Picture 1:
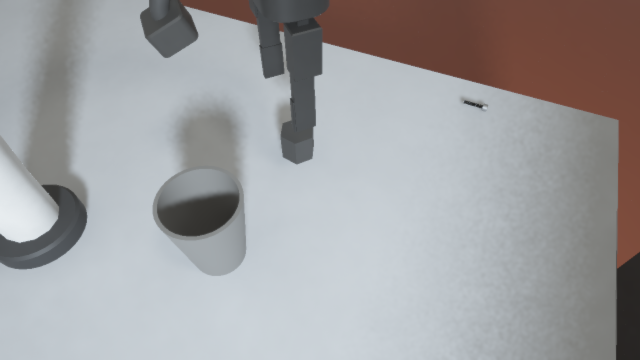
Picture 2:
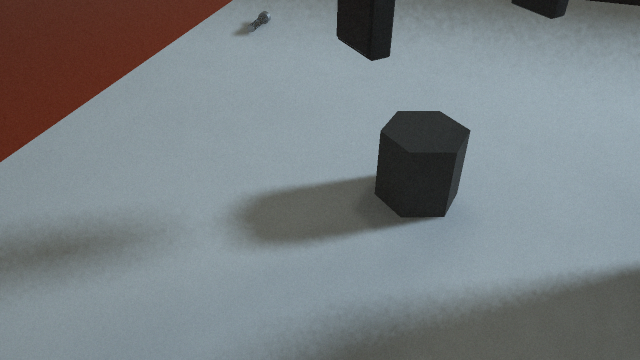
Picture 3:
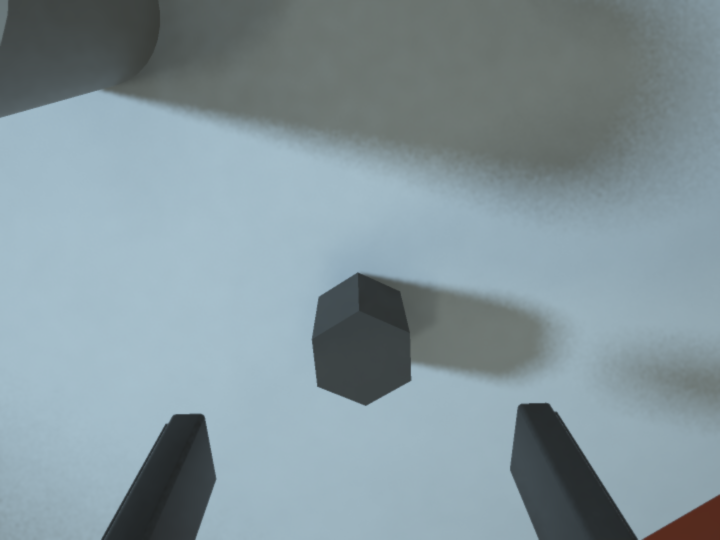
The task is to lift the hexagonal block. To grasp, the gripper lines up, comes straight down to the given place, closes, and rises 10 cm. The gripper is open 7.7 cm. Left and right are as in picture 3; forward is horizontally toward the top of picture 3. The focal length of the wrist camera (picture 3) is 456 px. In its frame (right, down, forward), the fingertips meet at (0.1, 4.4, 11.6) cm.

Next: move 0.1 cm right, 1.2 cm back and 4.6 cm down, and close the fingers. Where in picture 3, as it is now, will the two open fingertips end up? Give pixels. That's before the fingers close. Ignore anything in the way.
(255, 381) and (470, 374)

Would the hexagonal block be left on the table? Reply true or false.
true
